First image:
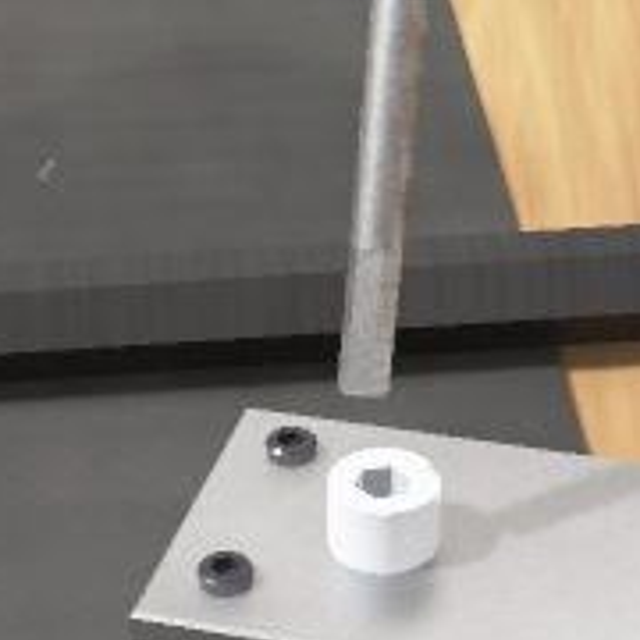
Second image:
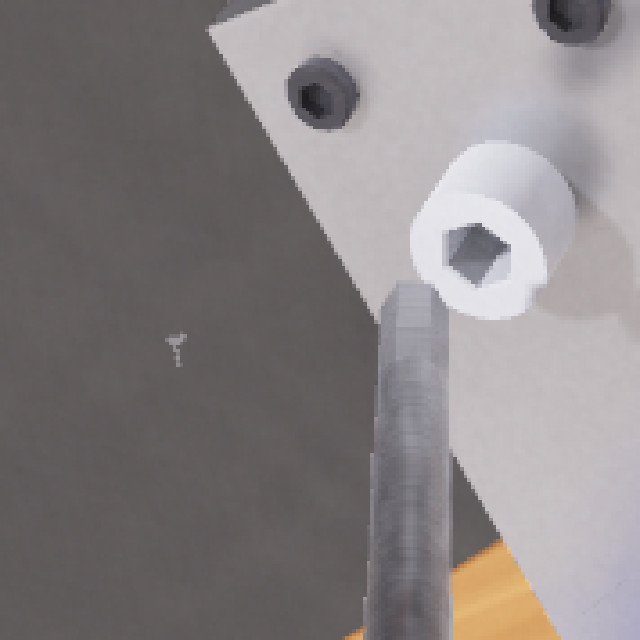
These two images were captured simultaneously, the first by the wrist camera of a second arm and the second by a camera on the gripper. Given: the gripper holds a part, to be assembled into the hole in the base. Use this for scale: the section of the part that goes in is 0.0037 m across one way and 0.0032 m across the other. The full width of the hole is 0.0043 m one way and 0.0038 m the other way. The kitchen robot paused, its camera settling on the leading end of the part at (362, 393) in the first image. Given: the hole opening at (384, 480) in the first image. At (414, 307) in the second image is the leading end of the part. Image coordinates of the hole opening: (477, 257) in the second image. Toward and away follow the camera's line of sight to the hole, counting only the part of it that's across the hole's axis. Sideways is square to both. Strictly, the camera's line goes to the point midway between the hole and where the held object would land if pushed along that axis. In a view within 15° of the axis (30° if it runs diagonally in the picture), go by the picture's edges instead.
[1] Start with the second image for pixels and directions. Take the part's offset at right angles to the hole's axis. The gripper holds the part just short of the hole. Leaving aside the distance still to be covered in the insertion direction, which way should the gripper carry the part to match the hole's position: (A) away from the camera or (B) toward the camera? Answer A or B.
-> A
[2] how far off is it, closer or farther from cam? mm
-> closer, 0.8 mm
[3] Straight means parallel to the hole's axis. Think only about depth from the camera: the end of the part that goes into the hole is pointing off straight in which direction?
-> Away from the camera
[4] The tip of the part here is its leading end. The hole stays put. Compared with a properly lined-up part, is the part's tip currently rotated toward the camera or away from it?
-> The tip is rotated 21.2° away from the camera.
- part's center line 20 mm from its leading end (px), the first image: (390, 96)
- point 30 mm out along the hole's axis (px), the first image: (386, 83)
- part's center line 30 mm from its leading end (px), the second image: (408, 602)
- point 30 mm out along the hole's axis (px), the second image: (254, 606)
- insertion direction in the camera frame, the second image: [0.36, -0.71, 0.61]
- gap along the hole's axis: 7.2 mm
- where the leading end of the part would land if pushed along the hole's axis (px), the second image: (462, 234)
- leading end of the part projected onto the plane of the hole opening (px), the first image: (362, 478)
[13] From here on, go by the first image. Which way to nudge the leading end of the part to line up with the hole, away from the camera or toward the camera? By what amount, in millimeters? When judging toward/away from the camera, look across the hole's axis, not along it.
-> toward, 0.3 mm
